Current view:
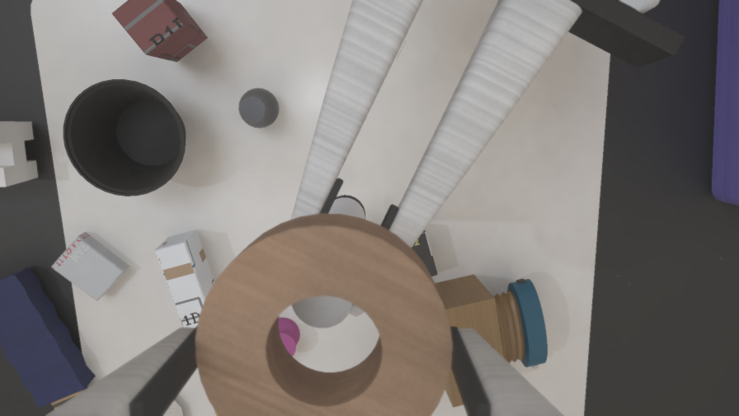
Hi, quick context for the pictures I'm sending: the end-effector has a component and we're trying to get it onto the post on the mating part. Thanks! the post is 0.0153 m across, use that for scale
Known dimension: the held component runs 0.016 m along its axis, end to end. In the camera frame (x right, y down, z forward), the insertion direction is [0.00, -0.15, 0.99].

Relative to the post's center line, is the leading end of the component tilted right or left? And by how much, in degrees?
0.0 degrees
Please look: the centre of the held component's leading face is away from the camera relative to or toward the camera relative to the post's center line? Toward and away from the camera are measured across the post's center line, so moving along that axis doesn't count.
Away
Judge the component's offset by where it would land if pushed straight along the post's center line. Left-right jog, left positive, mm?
3.3 mm
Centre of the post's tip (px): (321, 298)
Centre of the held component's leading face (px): (329, 324)
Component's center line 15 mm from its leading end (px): (324, 351)
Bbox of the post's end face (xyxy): [290, 268, 352, 328]
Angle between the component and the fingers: 0.0 degrees
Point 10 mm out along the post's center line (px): (317, 312)
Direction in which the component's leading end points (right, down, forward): [0.00, -0.15, 0.99]
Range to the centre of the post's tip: 13.0 cm
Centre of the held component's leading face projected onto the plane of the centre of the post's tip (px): (331, 316)
